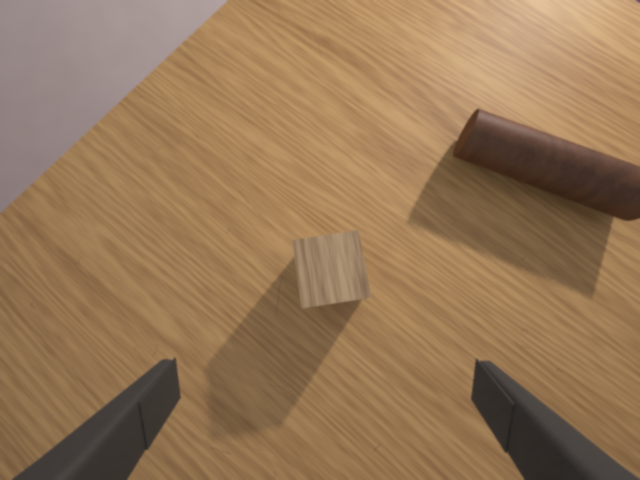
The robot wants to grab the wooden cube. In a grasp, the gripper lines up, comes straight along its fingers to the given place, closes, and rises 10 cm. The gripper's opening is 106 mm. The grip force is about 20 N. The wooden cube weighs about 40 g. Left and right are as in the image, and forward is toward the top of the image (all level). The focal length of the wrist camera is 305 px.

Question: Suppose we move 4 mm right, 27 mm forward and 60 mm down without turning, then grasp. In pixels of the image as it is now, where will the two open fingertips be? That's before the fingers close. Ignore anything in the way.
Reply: [239, 303] and [425, 304]

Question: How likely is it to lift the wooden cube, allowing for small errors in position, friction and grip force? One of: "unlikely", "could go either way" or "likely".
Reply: unlikely

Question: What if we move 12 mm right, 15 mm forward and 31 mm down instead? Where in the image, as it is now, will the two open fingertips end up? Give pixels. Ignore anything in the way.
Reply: [237, 329] and [462, 329]

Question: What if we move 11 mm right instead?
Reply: [207, 377] and [502, 379]

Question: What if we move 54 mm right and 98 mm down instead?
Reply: [326, 344] and [485, 345]

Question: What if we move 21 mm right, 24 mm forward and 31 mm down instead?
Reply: [256, 308] and [480, 308]
